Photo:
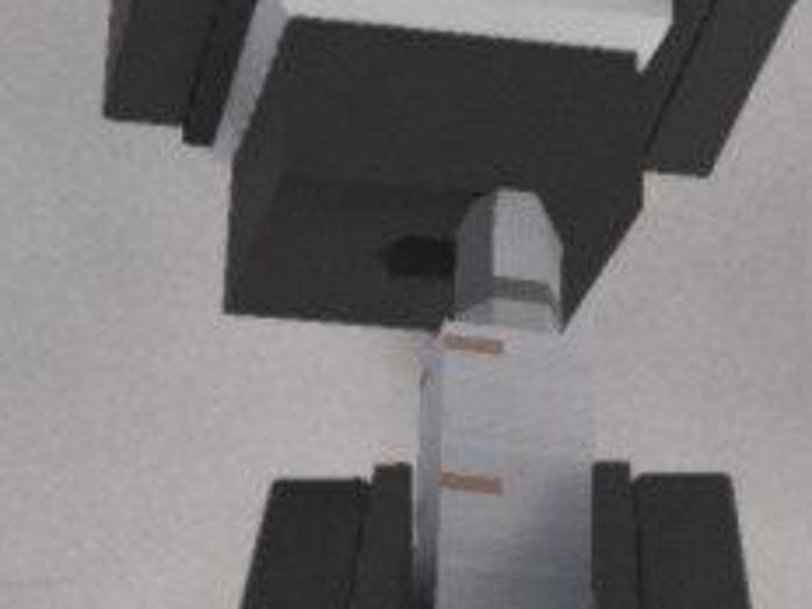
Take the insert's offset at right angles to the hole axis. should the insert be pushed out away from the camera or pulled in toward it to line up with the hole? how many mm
pushed out away from the camera, 7.5 mm
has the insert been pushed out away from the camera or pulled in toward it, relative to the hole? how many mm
pulled in toward the camera, 7.5 mm
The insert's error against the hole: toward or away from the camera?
Toward
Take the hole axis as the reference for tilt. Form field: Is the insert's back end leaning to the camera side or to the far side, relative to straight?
The back end leans 3° to the camera side.
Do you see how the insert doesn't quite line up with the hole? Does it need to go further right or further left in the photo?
It needs to go further left.
